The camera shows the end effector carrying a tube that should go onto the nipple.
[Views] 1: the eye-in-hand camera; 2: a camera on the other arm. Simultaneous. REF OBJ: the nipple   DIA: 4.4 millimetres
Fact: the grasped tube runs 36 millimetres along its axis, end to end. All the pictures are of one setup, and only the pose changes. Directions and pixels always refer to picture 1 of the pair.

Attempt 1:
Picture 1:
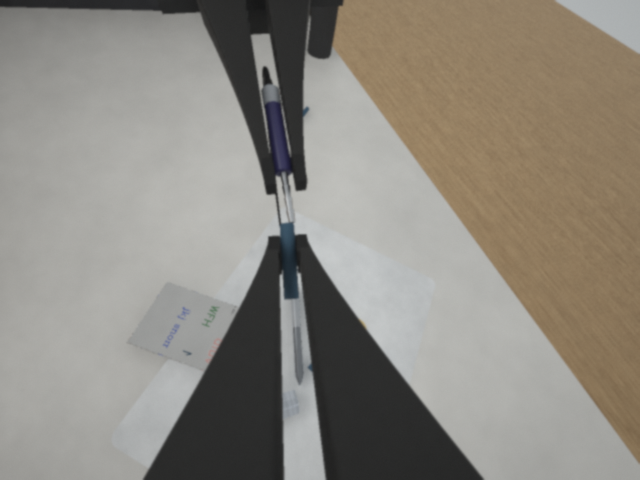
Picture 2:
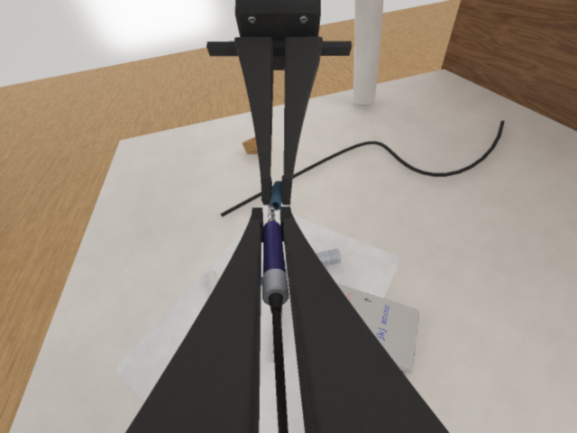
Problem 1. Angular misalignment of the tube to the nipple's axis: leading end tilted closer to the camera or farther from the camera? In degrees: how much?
1 degree closer

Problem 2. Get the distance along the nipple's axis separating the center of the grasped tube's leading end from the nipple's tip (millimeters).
0.5

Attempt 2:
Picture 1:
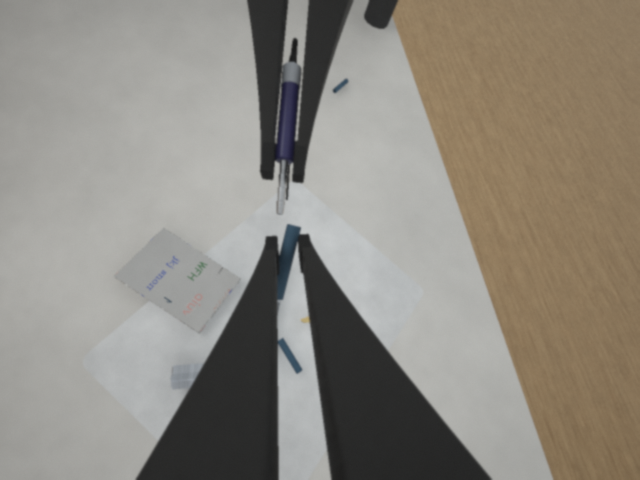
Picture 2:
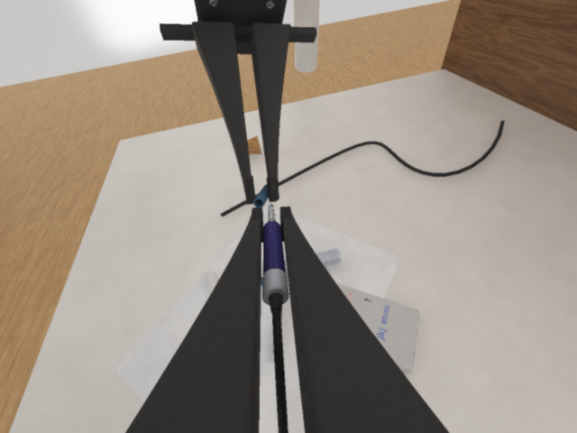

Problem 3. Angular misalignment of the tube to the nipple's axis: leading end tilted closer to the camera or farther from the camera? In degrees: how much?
8 degrees closer

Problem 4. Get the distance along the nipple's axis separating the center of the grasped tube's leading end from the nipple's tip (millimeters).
4.9

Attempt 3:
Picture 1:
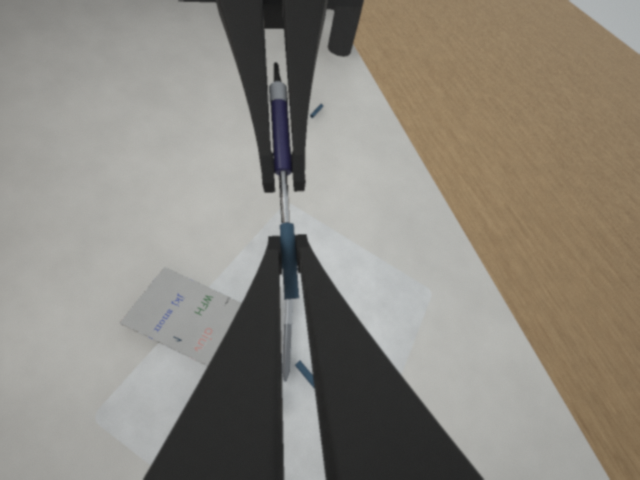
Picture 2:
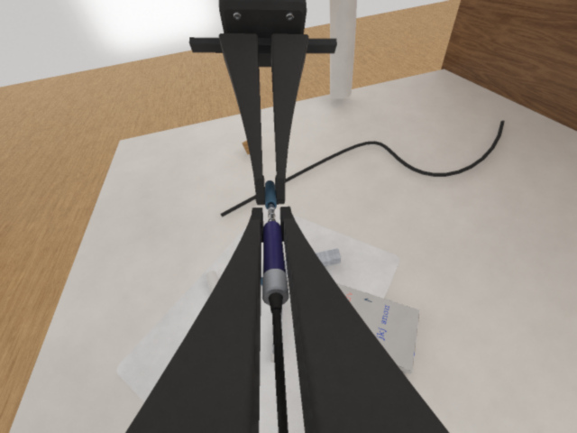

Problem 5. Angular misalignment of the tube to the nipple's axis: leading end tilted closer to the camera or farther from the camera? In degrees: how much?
0 degrees

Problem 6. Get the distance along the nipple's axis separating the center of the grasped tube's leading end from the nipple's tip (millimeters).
0.7
